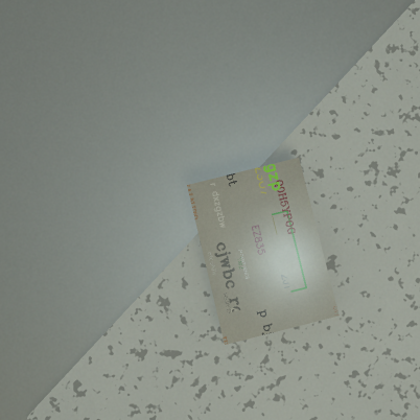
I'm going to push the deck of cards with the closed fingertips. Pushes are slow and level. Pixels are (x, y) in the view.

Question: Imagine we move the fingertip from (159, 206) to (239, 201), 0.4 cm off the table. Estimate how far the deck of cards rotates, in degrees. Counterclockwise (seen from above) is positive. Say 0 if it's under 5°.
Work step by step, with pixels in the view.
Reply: In the view, it goes mostly right.
The center of mass is at (263, 250).
The push's line passes above the center of mass.
Pushing right, above the center of mass, turns it clockwise.
Answer: -25
